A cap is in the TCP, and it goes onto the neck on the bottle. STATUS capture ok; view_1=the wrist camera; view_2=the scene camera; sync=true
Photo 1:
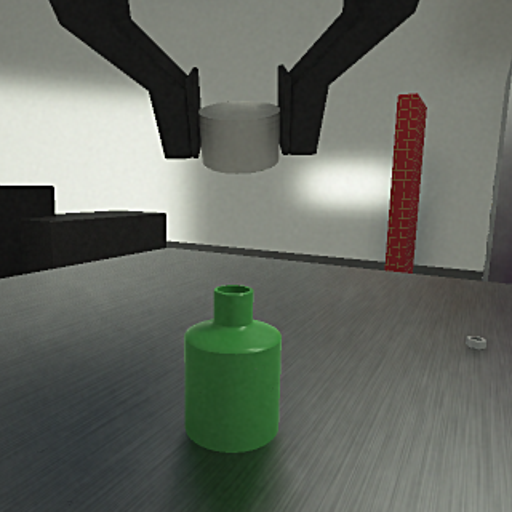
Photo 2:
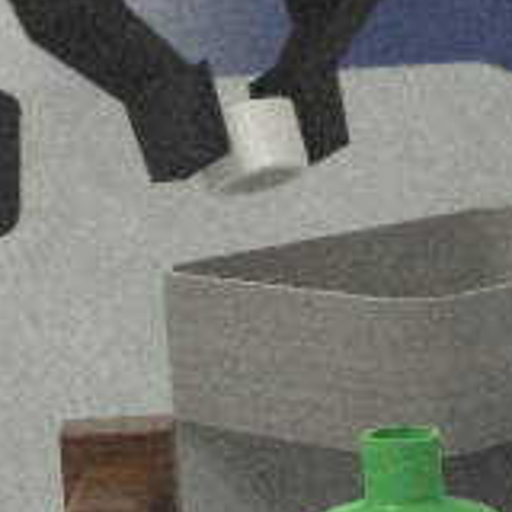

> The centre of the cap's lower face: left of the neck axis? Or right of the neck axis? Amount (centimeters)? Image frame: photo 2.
2.52 cm left
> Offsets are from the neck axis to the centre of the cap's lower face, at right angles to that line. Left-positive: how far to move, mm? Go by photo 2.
-25.2 mm
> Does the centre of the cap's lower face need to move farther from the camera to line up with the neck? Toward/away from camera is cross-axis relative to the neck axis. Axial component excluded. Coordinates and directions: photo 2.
no
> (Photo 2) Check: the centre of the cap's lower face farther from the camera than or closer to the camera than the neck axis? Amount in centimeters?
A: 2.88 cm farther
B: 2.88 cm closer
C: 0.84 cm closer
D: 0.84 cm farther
A
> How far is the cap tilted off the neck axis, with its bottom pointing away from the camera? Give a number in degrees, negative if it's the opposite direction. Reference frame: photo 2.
-19
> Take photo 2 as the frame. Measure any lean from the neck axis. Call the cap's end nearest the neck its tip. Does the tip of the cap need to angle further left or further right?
Further left
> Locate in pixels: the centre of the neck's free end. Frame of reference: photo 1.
(233, 289)
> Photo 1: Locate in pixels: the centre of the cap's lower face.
(240, 160)
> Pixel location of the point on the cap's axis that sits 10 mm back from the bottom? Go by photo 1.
(239, 123)
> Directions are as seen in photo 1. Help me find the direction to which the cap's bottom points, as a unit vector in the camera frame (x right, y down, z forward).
[0.03, 0.85, 0.53]
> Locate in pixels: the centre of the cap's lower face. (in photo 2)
(258, 181)
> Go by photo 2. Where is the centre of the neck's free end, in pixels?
(400, 433)
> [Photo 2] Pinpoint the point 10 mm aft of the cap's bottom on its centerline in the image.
(245, 133)
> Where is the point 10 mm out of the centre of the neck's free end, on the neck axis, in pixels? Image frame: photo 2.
(398, 382)
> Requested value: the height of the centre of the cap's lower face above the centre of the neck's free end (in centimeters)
4.64
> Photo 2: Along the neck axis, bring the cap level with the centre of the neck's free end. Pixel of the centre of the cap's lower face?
(272, 409)
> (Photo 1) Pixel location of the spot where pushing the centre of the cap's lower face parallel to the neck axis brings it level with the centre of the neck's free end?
(238, 320)
